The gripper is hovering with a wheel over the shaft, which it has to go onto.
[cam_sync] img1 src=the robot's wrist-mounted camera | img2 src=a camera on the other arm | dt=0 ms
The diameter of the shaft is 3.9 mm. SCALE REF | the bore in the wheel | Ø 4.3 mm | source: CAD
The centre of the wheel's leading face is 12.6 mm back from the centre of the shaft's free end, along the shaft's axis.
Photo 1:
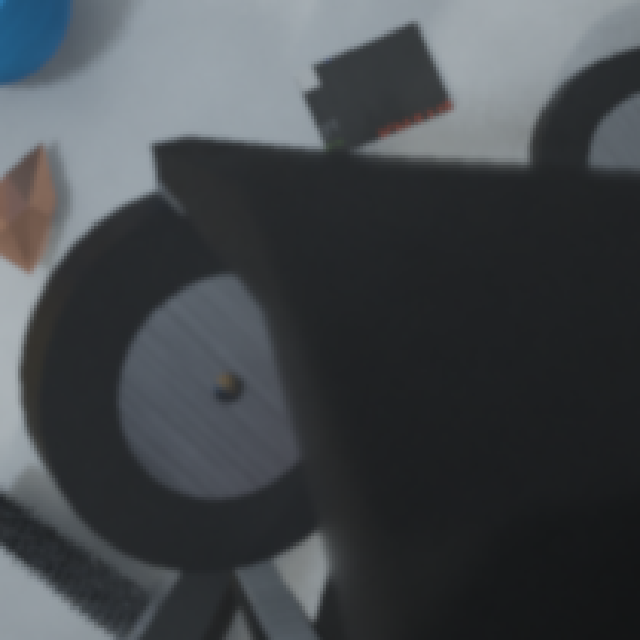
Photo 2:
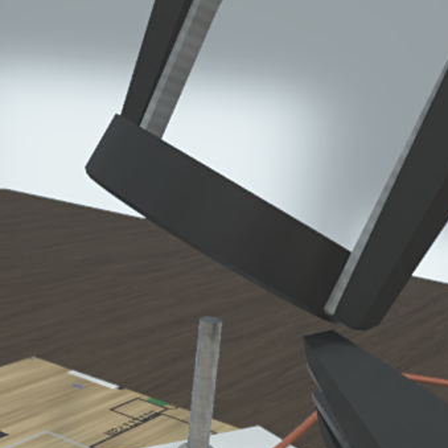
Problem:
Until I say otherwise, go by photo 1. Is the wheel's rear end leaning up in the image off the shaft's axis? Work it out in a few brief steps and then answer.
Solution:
Leading end at [195, 363]
10 mm back along its center line: [225, 385]
If it were straight, that would be at [193, 374]
The difference has a component of 11.0 px down in the image
At about 7.44 px/mm, that's 11.0 / 7.44 = 1.5 mm
Its rear end leans asin(1.5 / 10) = 9° that way, so its leading end points up in the image
Answer: no

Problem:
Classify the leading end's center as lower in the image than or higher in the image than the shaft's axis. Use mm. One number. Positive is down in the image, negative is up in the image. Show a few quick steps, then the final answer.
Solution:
Leading end at [195, 363], shaft at [195, 364]
Gap along the axis ≈ 12.6 mm
Pushed straight on, it lands at [197, 351]
Its miss has a component of 13.7 px up in the image
Scale that way ≈ 6.46 px/mm
Offset = 13.7 / 6.46 = 2.1 mm
Answer: -2.1

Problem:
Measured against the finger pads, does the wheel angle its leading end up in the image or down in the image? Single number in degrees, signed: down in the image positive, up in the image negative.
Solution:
0

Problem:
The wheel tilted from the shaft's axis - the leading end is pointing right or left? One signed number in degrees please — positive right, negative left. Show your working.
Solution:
Leading end at [195, 363]
10 mm back along its center line: [225, 385]
If it were straight, that would be at [193, 374]
The difference has a component of 31.3 px right
At about 7.59 px/mm, that's 31.3 / 7.59 = 4.1 mm
Its rear end leans asin(4.1 / 10) = 24° that way, so its leading end points left
Answer: -24

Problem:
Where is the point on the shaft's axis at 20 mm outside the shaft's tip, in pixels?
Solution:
[191, 386]

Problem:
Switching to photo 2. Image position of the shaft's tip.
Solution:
[211, 319]

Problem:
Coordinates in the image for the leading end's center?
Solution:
[213, 246]

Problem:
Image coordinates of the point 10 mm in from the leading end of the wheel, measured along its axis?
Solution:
[242, 197]

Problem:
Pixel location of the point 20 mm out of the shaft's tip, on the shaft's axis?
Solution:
[222, 207]

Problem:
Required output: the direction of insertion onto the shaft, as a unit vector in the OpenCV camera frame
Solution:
[-0.09, 0.97, 0.21]

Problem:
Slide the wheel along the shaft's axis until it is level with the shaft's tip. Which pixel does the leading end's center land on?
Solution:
[206, 316]
